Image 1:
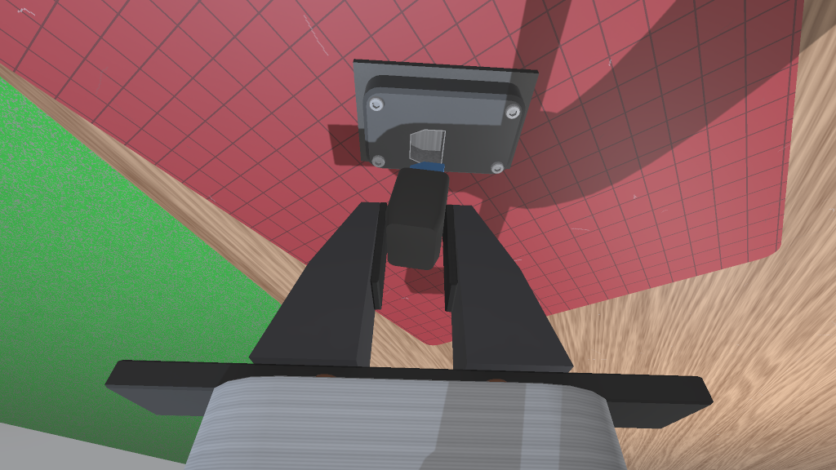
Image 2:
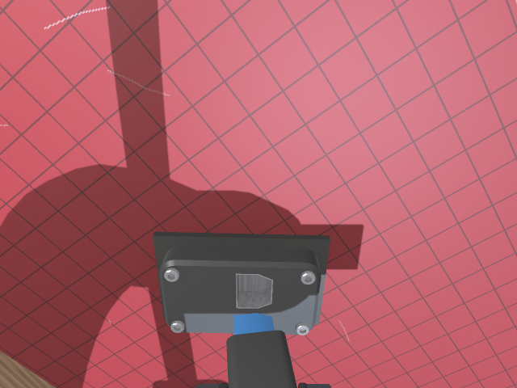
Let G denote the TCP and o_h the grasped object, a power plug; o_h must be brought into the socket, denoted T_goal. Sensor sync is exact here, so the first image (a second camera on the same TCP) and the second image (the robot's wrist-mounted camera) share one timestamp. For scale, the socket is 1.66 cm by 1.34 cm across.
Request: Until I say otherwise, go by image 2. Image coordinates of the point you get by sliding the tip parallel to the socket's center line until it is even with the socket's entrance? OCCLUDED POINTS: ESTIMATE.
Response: (254, 289)
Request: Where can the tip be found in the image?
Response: (252, 328)
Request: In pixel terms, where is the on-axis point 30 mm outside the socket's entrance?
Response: (252, 358)
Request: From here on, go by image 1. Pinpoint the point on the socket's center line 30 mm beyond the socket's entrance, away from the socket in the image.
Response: (426, 196)
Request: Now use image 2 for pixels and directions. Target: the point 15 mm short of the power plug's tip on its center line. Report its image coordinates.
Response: (258, 370)
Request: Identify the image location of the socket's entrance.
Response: (254, 291)
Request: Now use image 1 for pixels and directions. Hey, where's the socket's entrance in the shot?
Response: (426, 147)
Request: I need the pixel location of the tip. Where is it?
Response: (426, 179)
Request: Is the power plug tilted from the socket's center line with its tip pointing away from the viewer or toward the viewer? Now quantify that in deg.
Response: 5 degrees away
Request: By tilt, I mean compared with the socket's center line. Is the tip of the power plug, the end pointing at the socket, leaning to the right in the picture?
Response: Yes
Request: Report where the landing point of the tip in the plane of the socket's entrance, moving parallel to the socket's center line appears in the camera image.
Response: (426, 149)
